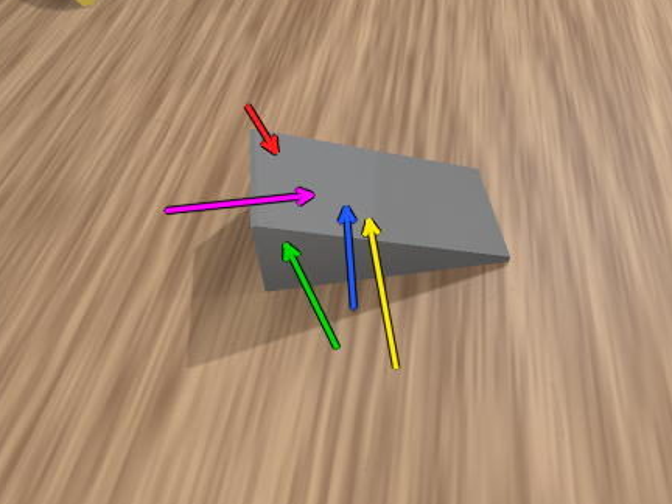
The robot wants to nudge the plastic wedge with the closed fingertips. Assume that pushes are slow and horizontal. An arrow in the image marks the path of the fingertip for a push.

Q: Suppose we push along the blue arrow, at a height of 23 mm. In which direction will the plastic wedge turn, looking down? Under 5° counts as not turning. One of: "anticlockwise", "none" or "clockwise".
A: none

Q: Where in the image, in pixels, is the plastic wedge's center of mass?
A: (347, 210)

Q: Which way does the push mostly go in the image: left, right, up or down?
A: up

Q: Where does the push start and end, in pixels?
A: From (353, 307) to (346, 208)
